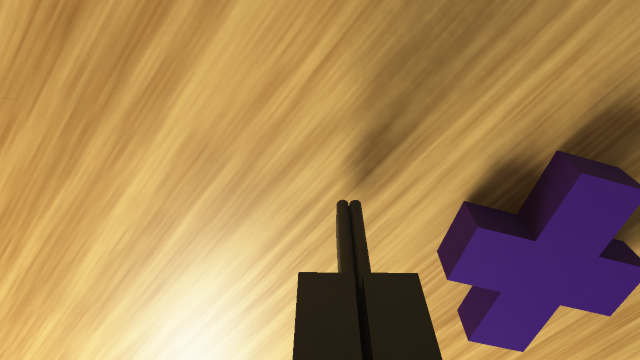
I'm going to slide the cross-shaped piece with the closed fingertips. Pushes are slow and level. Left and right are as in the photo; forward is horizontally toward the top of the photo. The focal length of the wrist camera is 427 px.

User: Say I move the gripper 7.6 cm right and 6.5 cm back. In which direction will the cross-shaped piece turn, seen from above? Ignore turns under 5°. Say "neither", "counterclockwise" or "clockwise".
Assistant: counterclockwise

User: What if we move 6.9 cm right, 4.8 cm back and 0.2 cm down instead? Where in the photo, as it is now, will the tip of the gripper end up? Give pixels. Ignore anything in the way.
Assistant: [517, 312]

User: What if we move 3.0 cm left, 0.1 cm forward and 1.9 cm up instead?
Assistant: [251, 250]
